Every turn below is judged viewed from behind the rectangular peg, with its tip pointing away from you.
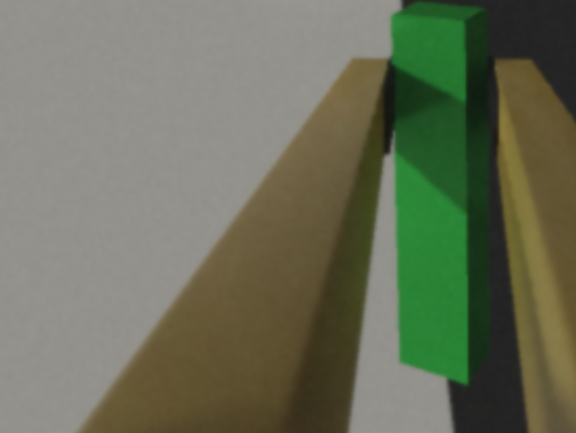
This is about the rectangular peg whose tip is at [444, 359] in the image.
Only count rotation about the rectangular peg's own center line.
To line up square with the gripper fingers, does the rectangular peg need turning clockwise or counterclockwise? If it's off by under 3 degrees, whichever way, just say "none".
counterclockwise
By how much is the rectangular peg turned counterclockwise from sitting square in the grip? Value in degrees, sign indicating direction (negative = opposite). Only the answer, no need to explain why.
-25
